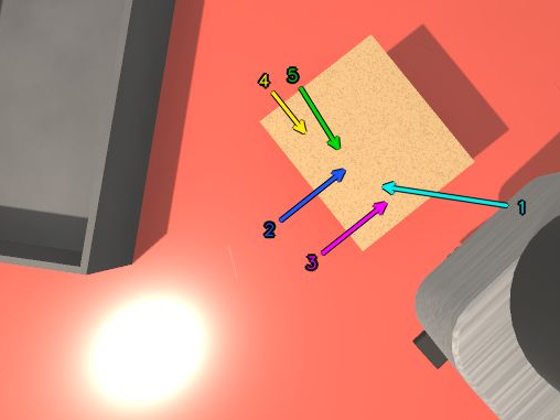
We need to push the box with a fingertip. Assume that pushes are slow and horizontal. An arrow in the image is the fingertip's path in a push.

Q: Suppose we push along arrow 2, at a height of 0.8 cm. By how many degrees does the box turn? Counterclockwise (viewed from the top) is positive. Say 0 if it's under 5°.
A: 0
